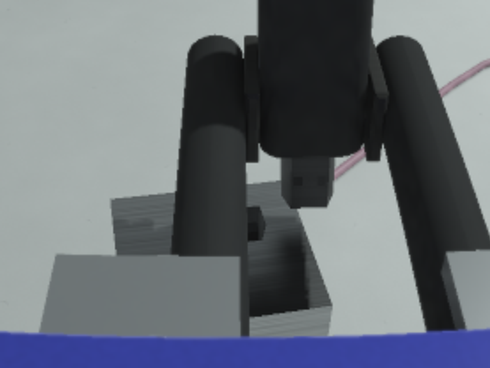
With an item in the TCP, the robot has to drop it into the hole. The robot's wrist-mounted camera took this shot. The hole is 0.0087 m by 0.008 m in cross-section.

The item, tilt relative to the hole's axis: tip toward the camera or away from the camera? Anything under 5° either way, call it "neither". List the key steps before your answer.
Tip at [306, 193]
30 mm back along its center line: [313, 26]
If it were straight, that would be at [320, 25]
The difference has a component of 1.1 px toward the camera
At about 3.62 px/mm, that's 1.1 / 3.62 = 0.3 mm
Its back end leans asin(0.3 / 30) = 1° that way, so its tip points away from the camera
=> neither
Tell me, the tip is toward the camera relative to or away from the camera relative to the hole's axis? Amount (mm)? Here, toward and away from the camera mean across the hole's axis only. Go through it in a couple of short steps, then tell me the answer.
Tip at [306, 193], hole at [238, 225]
Gap along the axis ≈ 5.9 mm
Pushed straight in, it lands at [304, 221]
Its miss has a component of 7.8 px away from the camera
Scale that way ≈ 4.26 px/mm
Offset = 7.8 / 4.26 = 1.8 mm
=> 1.8 mm away
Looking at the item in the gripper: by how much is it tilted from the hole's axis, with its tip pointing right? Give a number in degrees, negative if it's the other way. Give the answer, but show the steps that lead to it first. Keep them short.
Tip at [306, 193]
30 mm back along its center line: [313, 26]
If it were straight, that would be at [320, 25]
The difference has a component of 7.9 px left
At about 7.38 px/mm, that's 7.9 / 7.38 = 1.1 mm
Its back end leans asin(1.1 / 30) = 2° that way, so its tip points right
=> 2
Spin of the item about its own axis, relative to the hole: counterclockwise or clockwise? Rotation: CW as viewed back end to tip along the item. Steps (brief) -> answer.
Across its tip, its midline runs from [281, 194] to [332, 192]
Matched to the hole, that would run from [282, 197] to [331, 189]
So it's rolled about 11° clockwise
=> Clockwise
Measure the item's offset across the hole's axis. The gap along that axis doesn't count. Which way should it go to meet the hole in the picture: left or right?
Left
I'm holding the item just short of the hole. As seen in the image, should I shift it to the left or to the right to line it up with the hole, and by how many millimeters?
To the left, 10.5 mm
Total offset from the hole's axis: 10.7 mm
